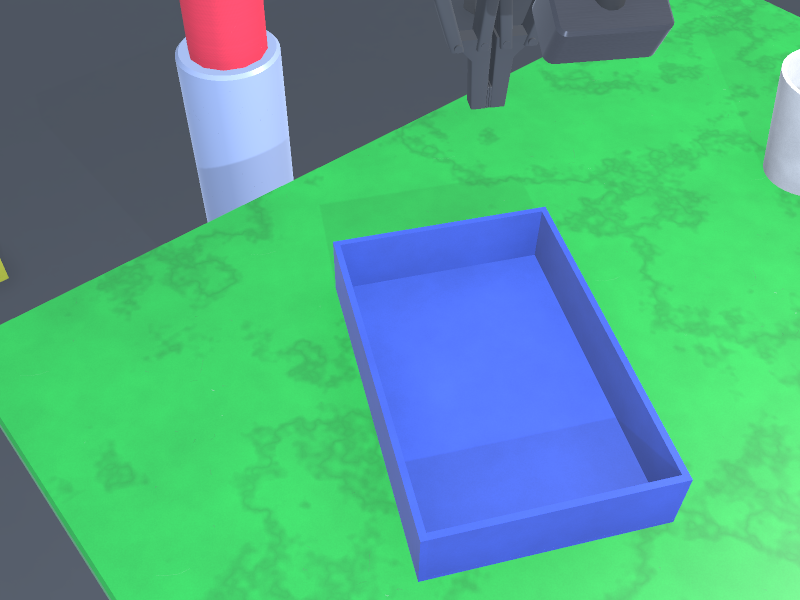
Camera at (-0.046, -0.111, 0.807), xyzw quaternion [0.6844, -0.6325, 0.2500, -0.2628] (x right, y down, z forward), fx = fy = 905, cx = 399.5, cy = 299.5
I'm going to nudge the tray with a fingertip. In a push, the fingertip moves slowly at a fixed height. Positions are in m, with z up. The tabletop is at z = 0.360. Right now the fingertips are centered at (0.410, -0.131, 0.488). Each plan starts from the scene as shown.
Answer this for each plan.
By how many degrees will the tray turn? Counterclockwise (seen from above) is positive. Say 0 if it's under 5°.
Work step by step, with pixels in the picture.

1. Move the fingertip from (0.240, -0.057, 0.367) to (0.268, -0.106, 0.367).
Center of mass: (488, 379)
Path: (336, 444) to (424, 410)
Looking along the push, its line passes 0.001 m right of the center of mass.
That leaves almost no lever to turn it.
Answer: 0

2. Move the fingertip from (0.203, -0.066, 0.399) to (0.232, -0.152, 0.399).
Center of mass: (488, 379)
Path: (342, 471) to (508, 436)
Looking along the push, its line passes 0.058 m right of the center of mass.
Pushing on the right turns it counterclockwise.
Answer: 25

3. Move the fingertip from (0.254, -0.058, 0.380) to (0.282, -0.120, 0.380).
Center of mass: (488, 379)
Path: (340, 411) to (449, 381)
Looking along the push, its line passes 0.002 m left of the center of mass.
That leaves almost no lever to turn it.
Answer: 0

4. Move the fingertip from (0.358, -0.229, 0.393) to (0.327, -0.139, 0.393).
Center of mass: (488, 379)
Path: (628, 284) to (484, 310)
Looking along the push, its line passes 0.037 m right of the center of mass.
Pushing on the right turns it counterclockwise.
Answer: 22

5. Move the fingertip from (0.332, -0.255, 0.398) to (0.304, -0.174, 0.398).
Center of mass: (488, 379)
Path: (676, 312) to (543, 338)
Looking along the push, its line passes 0.004 m right of the center of mass.
That leaves almost no lever to turn it.
Answer: 0

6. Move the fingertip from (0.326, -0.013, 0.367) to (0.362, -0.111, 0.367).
Center of mass: (488, 379)
Path: (284, 327) to (440, 295)
Looking along the push, its line passes 0.079 m left of the center of mass.
Pushing on the left turns it clockwise.
Answer: -31

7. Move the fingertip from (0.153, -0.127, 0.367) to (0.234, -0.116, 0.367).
Center of mass: (488, 379)
Path: (453, 599) to (439, 461)
Looking along the push, its line passes 0.034 m left of the center of mass.
Pushing on the left turns it clockwise.
Answer: -8

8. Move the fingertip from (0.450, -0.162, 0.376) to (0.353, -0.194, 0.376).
Center of mass: (488, 379)
Path: (516, 202) to (568, 304)
Looking along the push, its line passes 0.068 m left of the center of mass.
Pushing on the left turns it clockwise.
Answer: -16
